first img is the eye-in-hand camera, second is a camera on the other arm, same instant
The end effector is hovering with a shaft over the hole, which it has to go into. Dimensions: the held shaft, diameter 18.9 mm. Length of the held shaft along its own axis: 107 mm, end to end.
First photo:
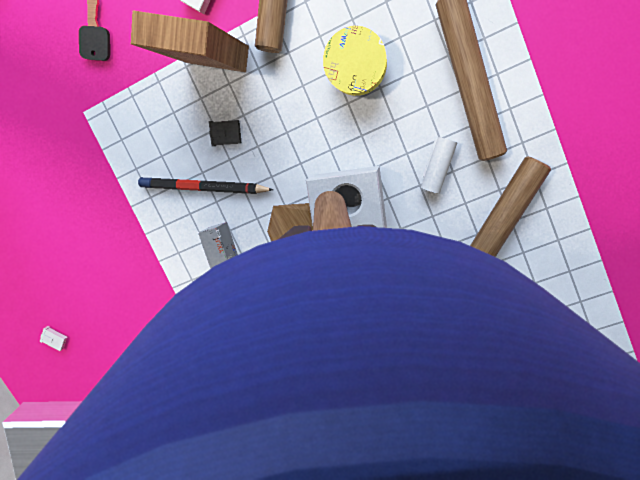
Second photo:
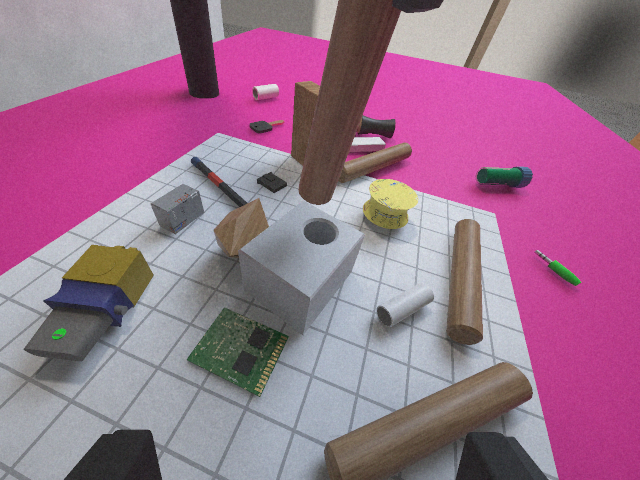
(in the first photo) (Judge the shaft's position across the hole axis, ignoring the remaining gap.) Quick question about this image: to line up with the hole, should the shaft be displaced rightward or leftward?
It should be displaced rightward.

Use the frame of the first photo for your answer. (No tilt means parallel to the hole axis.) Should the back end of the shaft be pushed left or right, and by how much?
Left, 9.2°

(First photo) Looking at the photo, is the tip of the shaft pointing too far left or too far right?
It's pointing too far left.

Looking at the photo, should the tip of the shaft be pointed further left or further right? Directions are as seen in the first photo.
It should be pointed further right.

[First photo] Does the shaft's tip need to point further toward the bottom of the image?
Yes
